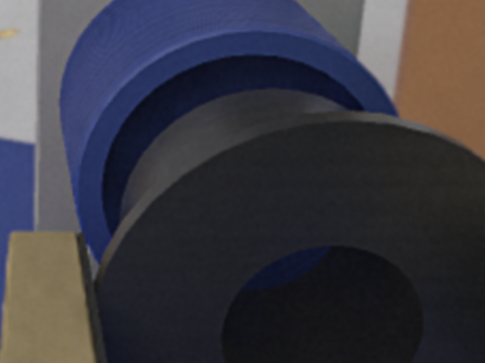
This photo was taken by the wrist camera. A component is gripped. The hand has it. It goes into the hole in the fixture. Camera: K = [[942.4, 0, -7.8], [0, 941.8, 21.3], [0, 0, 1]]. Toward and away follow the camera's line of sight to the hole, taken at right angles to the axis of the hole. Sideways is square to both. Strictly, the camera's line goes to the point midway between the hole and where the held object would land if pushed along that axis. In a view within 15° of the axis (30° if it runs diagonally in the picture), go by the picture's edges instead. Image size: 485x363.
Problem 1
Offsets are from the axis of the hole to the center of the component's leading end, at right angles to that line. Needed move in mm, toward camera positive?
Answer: 0.7 mm
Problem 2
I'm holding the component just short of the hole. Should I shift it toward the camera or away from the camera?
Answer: I should shift it toward the camera.
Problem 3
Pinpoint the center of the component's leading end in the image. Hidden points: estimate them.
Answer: x=259, y=218
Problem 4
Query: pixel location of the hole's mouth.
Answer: x=241, y=186
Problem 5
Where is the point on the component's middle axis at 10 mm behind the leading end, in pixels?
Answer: x=287, y=270
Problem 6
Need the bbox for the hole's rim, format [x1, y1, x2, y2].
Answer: [102, 55, 383, 305]
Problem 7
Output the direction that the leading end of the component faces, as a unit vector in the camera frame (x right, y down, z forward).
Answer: [-0.01, -0.31, 0.95]
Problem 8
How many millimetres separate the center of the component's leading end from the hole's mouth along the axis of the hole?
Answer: 6.3 mm
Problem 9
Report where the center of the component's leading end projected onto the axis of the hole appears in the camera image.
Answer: x=256, y=214
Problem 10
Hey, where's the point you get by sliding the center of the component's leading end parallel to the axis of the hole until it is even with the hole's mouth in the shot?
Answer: x=244, y=190
